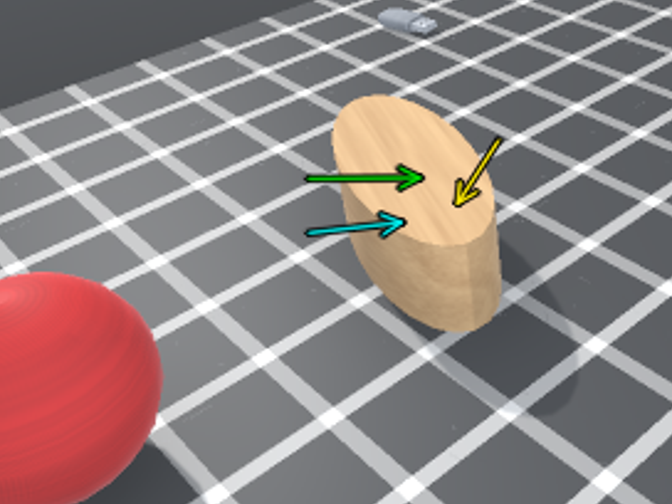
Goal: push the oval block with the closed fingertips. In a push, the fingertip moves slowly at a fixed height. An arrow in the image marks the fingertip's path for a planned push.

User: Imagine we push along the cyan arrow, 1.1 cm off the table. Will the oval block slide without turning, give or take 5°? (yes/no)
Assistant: yes
